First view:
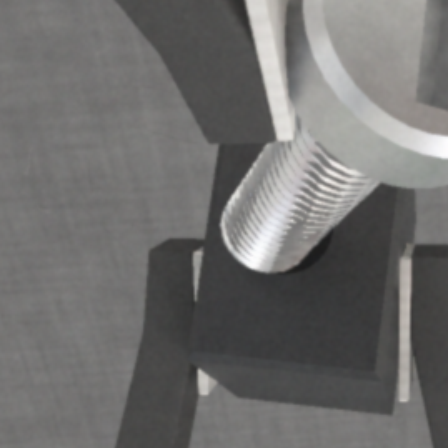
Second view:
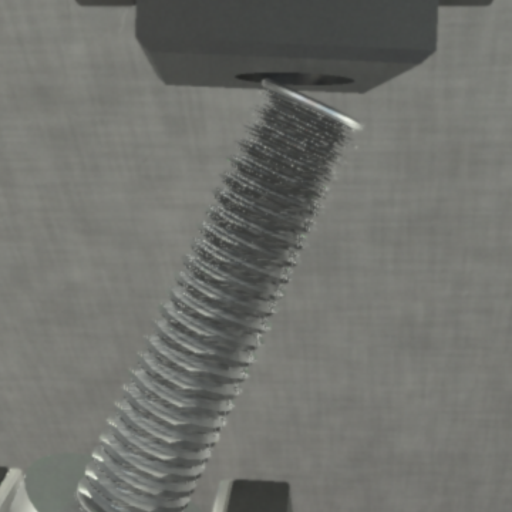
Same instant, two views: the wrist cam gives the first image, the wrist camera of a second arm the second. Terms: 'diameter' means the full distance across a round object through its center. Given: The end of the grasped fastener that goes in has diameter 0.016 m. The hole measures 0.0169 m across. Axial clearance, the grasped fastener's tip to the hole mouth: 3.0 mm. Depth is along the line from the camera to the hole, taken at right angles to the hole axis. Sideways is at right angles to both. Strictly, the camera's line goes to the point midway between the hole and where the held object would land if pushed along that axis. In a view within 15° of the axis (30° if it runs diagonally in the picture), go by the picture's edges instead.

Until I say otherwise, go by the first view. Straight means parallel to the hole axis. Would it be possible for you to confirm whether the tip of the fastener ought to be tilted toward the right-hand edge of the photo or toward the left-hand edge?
It ought to be tilted toward the right-hand edge.

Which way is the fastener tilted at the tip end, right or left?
Left
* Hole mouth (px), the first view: (285, 227)
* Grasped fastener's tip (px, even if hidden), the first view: (265, 230)
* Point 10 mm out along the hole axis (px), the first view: (277, 210)
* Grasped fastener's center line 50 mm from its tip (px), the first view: (362, 114)
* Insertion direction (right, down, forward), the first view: [0.02, 0.16, 0.99]
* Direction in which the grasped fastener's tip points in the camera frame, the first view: [-0.37, 0.19, 0.91]
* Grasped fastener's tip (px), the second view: (314, 100)
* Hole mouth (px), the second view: (294, 79)
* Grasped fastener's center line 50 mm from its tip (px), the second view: (166, 421)
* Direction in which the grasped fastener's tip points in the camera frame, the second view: [0.42, -0.90, -0.08]
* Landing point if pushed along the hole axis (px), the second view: (315, 78)
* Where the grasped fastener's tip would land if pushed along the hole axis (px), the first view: (267, 234)

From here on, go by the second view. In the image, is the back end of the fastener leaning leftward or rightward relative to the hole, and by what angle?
Leftward, 23°

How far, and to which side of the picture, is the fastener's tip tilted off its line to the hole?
23° to the right

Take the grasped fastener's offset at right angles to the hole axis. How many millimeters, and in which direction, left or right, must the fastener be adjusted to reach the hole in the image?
2.9 mm, left

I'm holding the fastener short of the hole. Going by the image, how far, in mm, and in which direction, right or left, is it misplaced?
2.9 mm, right

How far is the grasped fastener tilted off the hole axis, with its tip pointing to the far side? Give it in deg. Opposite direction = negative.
-3

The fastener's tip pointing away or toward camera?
toward
